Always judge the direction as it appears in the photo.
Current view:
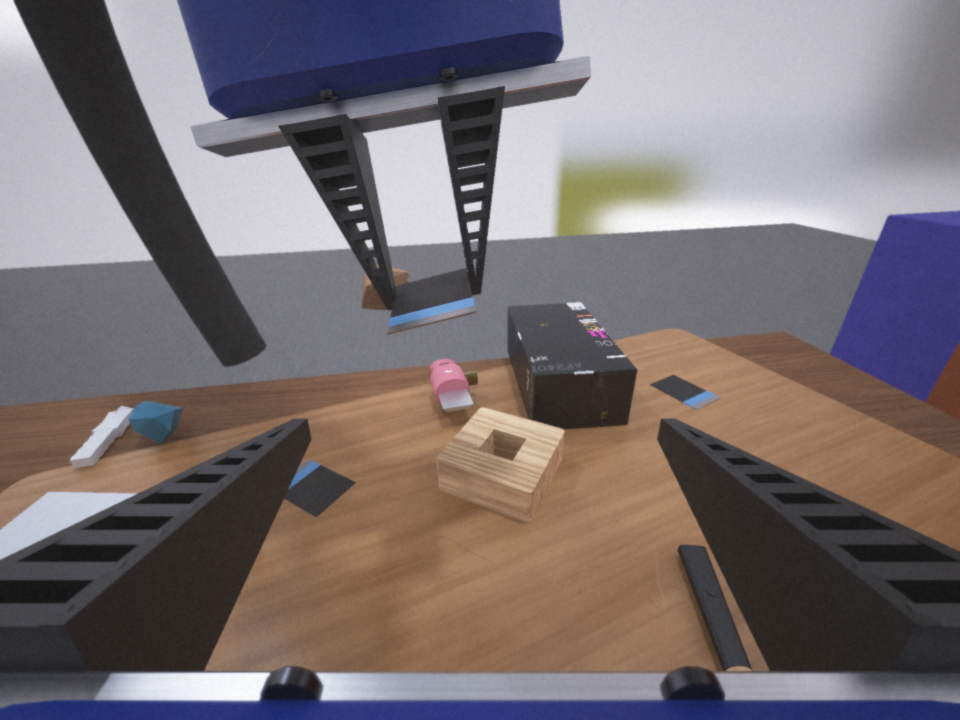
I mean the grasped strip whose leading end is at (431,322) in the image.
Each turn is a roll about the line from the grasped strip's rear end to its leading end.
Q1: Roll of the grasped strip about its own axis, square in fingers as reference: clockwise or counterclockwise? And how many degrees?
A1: counterclockwise, 4°
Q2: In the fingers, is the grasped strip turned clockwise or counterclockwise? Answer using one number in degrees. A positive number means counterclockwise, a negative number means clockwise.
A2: +4
